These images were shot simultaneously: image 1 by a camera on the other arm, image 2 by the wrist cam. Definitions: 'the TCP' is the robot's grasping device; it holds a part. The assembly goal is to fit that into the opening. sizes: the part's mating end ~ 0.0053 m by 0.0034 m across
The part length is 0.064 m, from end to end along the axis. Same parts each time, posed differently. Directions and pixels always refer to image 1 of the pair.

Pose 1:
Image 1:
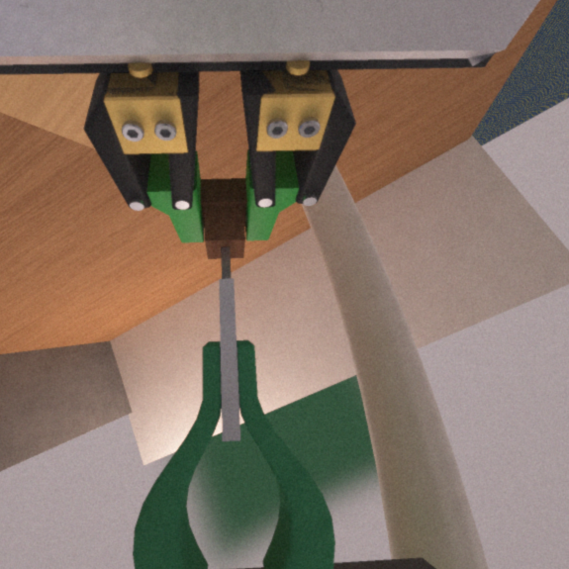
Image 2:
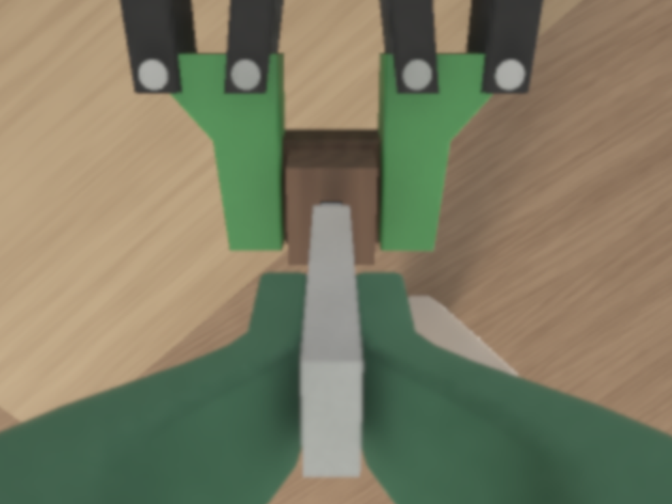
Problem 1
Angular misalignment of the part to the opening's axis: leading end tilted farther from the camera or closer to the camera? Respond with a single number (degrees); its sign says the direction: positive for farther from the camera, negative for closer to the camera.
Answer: 0
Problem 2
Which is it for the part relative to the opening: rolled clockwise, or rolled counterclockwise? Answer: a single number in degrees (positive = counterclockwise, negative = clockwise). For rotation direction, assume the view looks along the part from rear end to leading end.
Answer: 0
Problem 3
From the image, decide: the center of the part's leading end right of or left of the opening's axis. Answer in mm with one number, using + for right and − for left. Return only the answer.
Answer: 0
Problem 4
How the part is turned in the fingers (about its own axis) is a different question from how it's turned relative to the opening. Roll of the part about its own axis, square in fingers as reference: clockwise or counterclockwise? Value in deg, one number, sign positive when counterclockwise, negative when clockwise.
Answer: 0
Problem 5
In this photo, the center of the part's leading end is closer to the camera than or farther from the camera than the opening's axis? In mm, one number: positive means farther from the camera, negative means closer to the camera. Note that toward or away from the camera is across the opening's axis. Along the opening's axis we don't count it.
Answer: 0
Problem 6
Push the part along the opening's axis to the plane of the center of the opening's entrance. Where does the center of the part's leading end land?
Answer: [225, 250]

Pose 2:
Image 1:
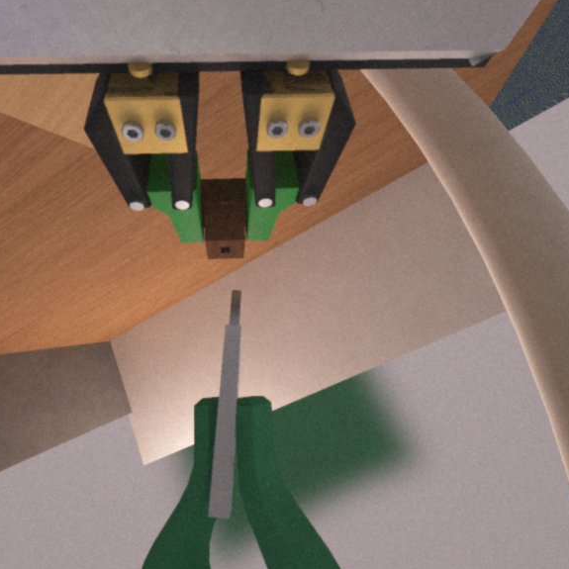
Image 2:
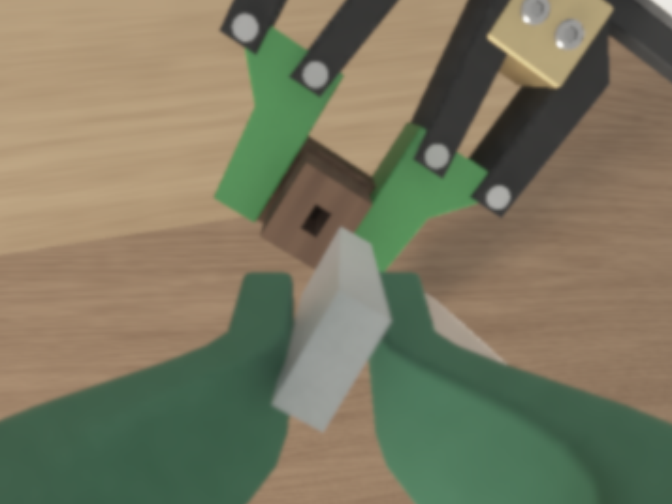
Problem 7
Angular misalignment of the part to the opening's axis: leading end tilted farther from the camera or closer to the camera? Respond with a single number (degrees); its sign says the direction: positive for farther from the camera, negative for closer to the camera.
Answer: 5
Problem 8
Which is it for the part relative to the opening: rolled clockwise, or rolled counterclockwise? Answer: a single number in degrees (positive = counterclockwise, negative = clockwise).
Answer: 3
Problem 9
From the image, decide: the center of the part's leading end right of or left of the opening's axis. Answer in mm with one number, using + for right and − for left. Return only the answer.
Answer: 4
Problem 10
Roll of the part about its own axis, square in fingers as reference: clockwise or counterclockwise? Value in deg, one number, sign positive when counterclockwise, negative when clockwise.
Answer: -30
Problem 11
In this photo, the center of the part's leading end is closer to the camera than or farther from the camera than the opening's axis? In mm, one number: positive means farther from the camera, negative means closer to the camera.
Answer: 0
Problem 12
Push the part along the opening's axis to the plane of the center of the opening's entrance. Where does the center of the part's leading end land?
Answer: [234, 249]
